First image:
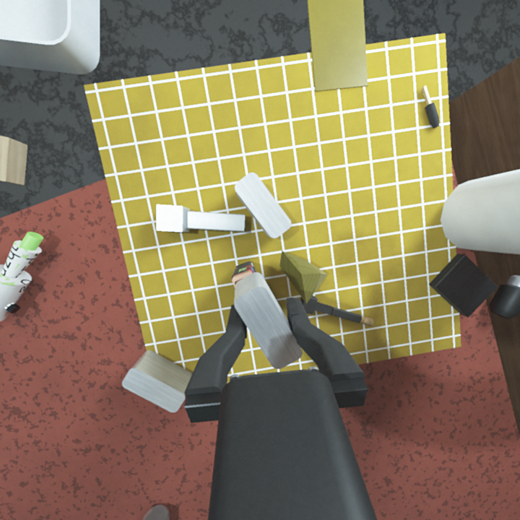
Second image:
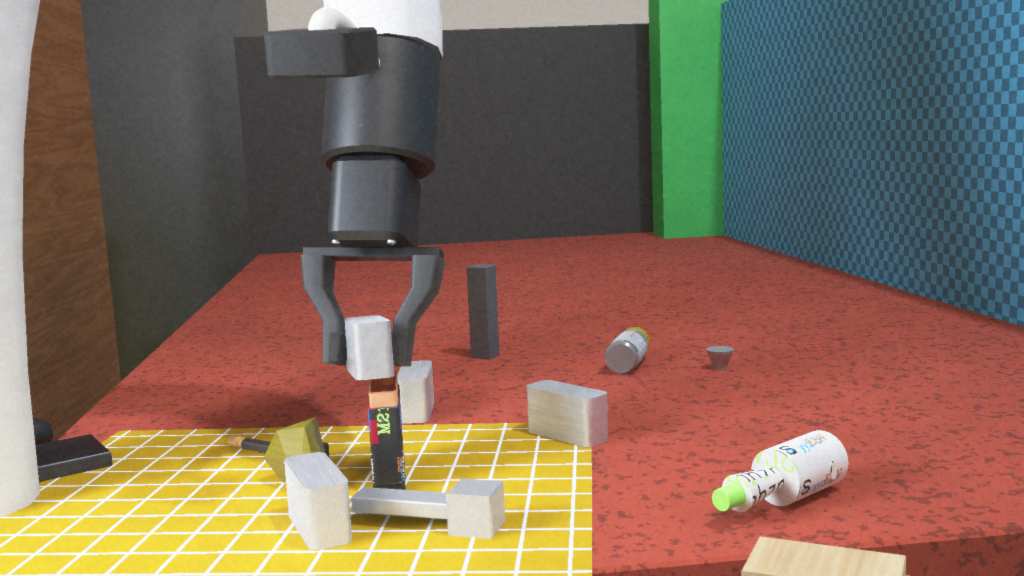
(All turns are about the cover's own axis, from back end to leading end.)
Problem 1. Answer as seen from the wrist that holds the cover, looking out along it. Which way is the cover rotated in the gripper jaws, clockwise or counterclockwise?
counterclockwise
